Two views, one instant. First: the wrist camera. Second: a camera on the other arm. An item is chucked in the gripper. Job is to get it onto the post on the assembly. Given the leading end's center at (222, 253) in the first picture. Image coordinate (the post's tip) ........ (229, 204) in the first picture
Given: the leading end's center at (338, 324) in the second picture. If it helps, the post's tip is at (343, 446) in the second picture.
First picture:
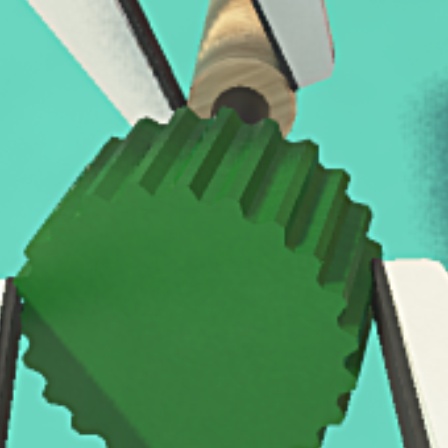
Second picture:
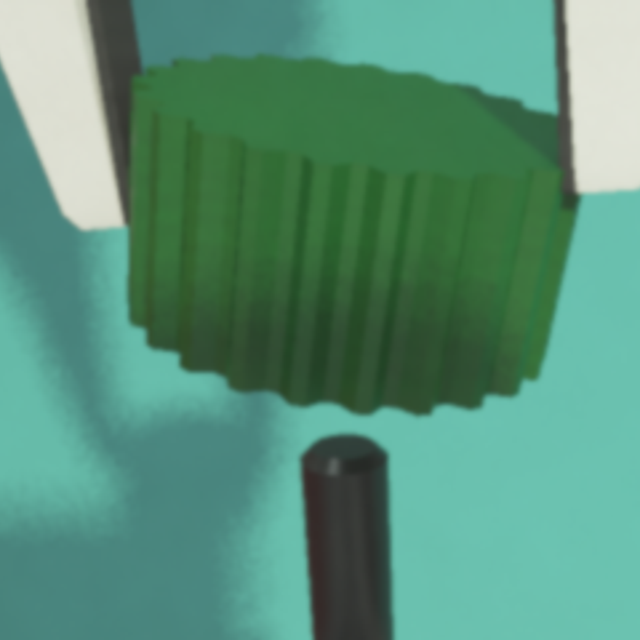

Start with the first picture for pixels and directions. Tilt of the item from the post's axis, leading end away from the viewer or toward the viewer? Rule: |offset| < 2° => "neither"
neither
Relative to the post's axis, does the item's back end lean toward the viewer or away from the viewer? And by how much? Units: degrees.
1° away
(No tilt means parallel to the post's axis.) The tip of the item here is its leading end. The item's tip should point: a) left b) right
a
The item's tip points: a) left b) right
b
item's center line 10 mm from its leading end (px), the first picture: (197, 305)
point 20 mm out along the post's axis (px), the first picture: (216, 303)
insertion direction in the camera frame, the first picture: [0.07, -0.47, 0.88]
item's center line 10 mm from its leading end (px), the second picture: (354, 198)
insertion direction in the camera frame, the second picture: [0.03, 0.85, 0.52]
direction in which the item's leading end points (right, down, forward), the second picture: [-0.13, 0.81, 0.57]
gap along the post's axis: 10.5 mm
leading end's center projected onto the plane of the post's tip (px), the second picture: (344, 445)
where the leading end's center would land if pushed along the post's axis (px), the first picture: (228, 204)
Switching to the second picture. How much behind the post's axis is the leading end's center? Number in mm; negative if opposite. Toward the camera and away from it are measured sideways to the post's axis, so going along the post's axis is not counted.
0.0
